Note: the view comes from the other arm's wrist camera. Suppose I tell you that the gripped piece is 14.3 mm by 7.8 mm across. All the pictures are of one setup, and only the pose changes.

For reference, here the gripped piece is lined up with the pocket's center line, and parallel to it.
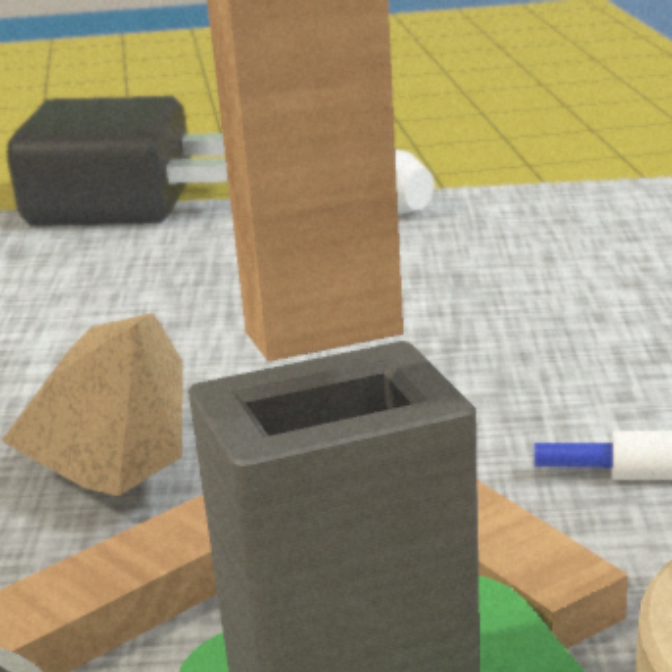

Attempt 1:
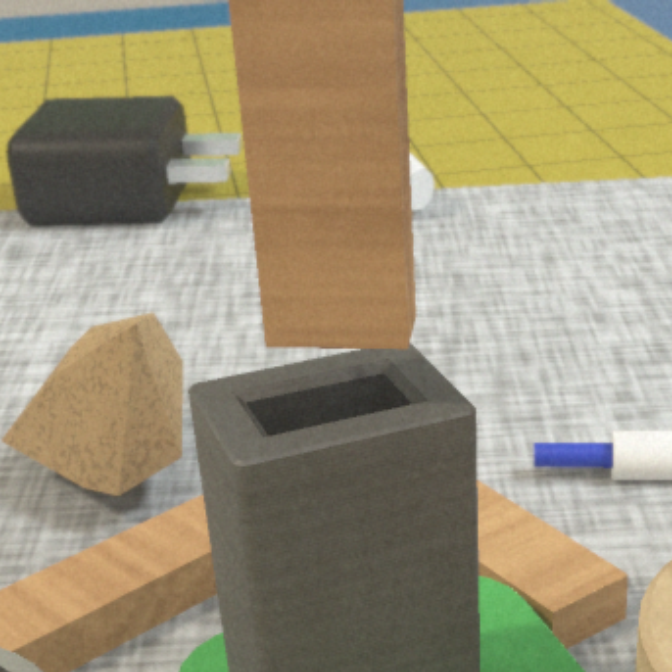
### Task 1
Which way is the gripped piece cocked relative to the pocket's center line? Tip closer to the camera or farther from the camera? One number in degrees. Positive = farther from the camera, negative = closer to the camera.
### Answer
0
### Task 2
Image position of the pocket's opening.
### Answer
(329, 395)
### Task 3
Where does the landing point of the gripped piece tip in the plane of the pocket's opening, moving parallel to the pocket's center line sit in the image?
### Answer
(346, 394)
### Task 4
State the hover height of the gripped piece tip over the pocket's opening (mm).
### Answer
7.0 mm

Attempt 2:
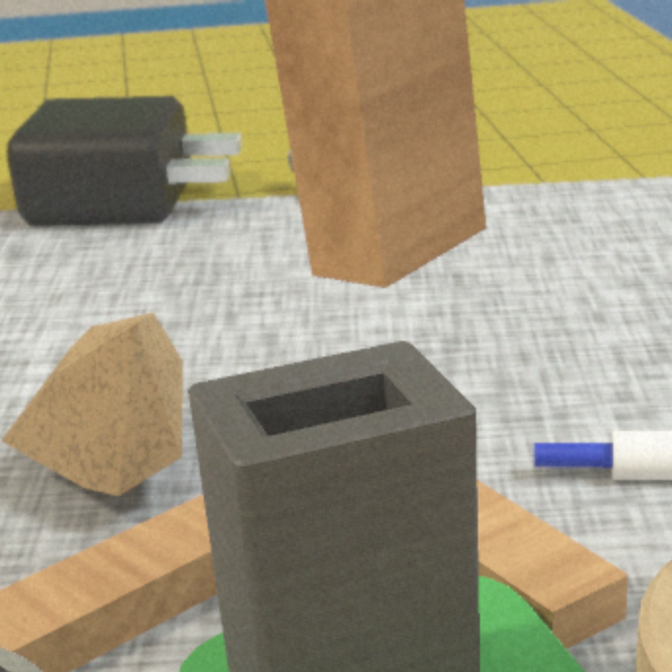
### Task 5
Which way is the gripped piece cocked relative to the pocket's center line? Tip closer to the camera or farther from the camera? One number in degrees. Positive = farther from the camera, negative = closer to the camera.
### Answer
-1
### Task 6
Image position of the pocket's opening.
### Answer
(329, 395)
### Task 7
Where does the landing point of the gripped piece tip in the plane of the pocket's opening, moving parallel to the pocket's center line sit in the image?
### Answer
(411, 477)
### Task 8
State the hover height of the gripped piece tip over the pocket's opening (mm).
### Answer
22.1 mm

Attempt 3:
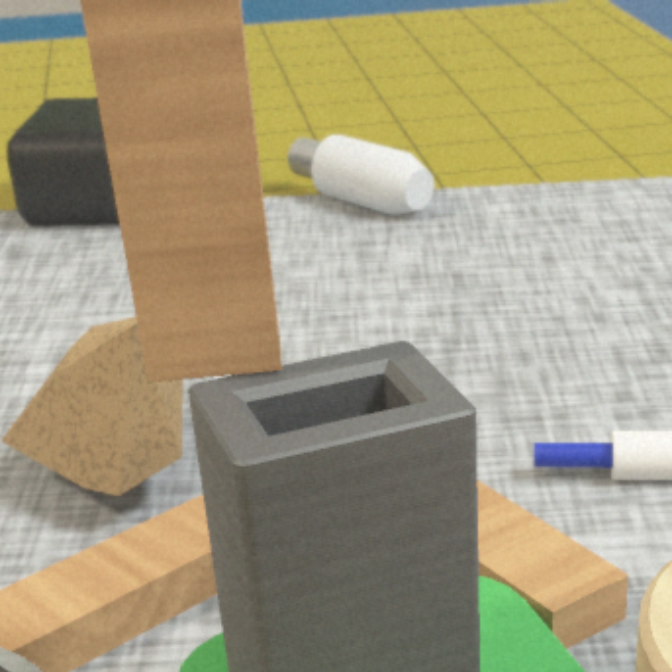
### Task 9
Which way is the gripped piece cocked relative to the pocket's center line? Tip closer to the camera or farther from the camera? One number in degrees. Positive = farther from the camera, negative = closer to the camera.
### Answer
-1
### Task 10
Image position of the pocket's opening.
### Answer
(329, 395)
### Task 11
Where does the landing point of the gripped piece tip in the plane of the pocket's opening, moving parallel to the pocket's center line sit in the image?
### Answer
(216, 364)
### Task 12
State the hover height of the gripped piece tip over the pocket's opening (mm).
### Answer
0.3 mm

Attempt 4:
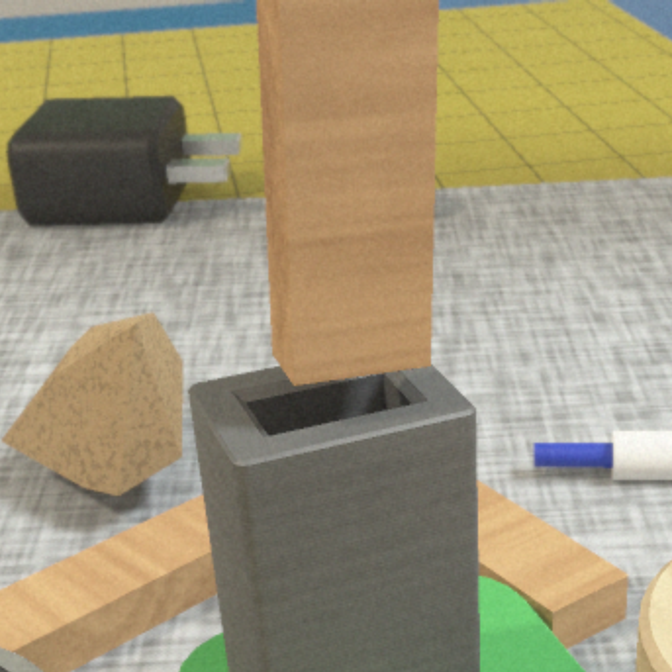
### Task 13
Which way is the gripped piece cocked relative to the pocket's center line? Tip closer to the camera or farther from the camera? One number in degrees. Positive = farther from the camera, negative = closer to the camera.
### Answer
-1
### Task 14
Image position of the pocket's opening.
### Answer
(329, 395)
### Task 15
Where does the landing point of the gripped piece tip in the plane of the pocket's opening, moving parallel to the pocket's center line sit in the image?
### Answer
(354, 402)
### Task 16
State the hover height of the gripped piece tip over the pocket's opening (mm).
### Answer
4.8 mm

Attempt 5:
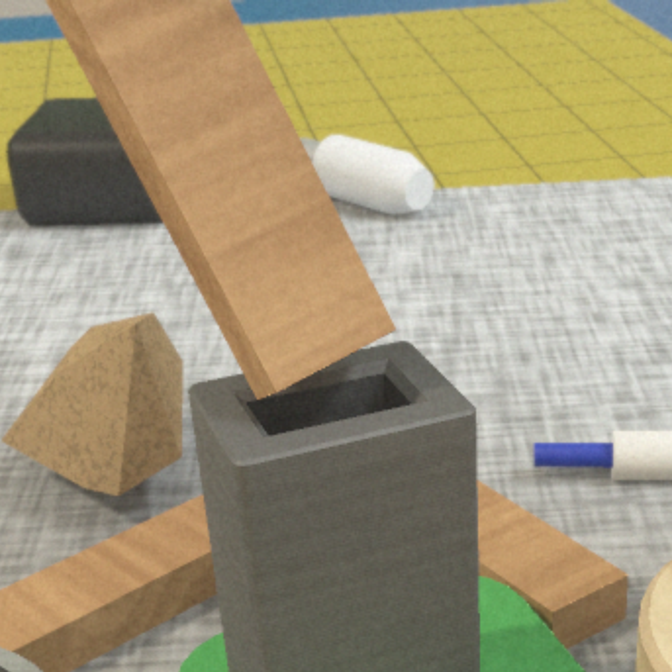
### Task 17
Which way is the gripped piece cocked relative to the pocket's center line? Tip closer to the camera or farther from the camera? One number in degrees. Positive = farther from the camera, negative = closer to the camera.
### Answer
-24
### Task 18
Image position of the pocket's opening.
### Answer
(329, 395)
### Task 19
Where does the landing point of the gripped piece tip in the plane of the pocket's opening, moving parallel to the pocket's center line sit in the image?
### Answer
(328, 396)
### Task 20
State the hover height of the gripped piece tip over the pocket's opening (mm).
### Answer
3.5 mm

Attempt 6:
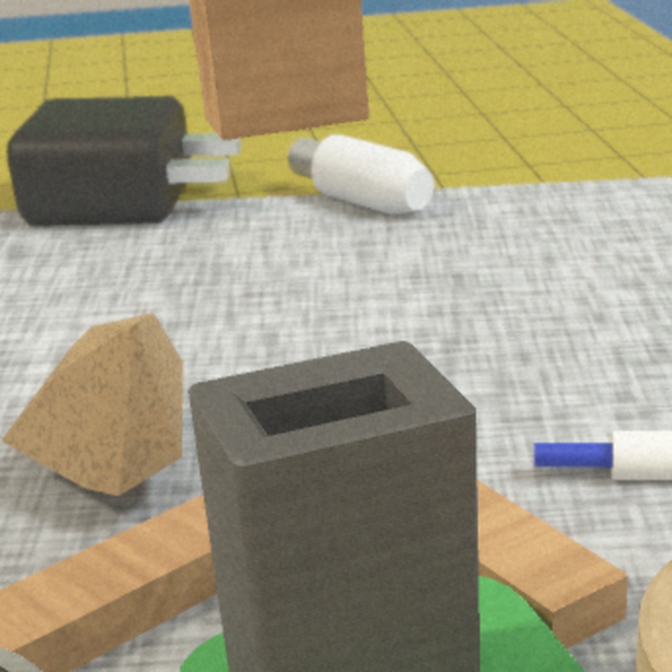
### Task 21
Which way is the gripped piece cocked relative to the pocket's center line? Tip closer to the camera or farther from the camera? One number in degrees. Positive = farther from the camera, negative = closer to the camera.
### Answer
0
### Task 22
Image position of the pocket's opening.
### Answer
(329, 395)
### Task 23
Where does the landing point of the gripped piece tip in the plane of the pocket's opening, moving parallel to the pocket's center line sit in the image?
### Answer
(309, 375)
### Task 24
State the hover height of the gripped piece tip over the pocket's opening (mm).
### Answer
27.3 mm

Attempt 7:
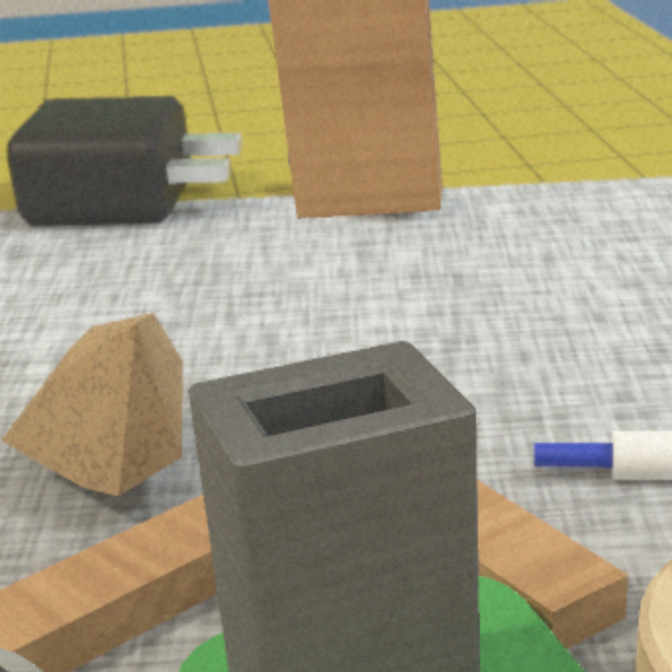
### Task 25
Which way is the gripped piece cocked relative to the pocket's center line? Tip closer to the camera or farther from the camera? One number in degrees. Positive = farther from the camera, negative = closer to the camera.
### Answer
-2
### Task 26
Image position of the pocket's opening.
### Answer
(329, 395)
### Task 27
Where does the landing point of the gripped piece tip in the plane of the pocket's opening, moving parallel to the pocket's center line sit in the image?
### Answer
(380, 363)
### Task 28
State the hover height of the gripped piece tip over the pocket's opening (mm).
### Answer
18.0 mm
